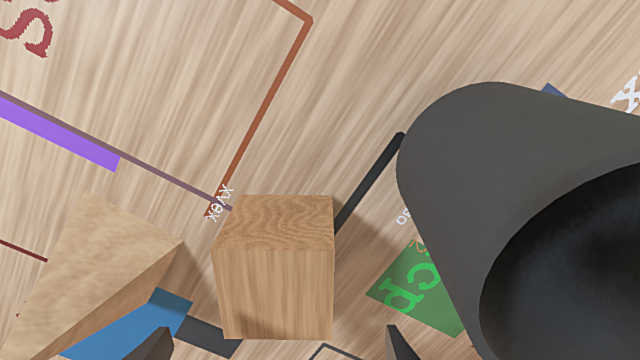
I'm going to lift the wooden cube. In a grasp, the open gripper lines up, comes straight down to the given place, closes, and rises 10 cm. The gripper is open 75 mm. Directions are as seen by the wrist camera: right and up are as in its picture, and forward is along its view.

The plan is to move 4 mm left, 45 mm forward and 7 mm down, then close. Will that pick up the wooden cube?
Yes.

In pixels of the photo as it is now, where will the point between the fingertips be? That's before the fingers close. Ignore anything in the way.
(282, 305)

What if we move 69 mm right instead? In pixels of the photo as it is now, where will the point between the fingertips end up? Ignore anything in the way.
(475, 335)

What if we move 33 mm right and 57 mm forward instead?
(355, 283)

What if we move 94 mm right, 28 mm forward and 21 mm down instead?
(500, 351)

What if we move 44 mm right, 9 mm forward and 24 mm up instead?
(396, 259)
